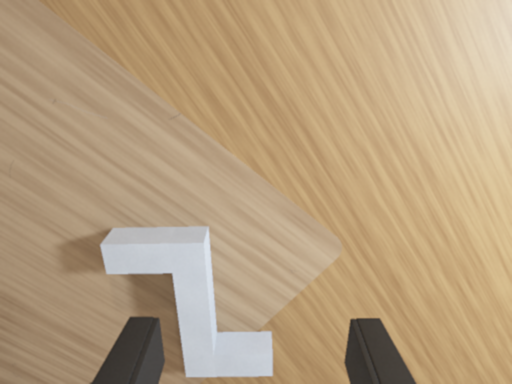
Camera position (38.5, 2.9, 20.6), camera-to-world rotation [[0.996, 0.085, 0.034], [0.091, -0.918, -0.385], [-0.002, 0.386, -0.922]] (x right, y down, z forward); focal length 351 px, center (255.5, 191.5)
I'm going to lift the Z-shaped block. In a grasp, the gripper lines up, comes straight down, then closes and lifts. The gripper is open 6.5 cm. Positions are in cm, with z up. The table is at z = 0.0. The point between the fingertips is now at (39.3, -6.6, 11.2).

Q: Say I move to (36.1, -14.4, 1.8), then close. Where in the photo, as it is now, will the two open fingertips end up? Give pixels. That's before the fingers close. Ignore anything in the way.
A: (151, 314) and (246, 315)

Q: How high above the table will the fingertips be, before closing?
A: 1.8 cm

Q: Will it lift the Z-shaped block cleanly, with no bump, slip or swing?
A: Yes

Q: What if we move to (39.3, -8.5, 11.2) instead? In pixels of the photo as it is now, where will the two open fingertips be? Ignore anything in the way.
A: (163, 378) and (337, 379)

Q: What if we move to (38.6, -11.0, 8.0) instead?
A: (164, 355) and (298, 356)

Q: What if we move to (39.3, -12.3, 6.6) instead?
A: (185, 353) and (306, 354)
